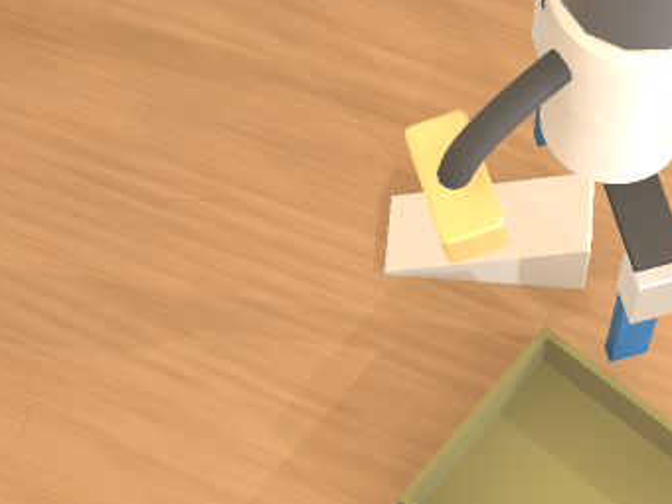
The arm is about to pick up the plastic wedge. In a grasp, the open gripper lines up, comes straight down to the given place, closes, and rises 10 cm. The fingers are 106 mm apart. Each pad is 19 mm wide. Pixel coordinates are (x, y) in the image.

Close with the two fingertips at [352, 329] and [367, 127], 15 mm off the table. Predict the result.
The fingers miss it, and close on air.
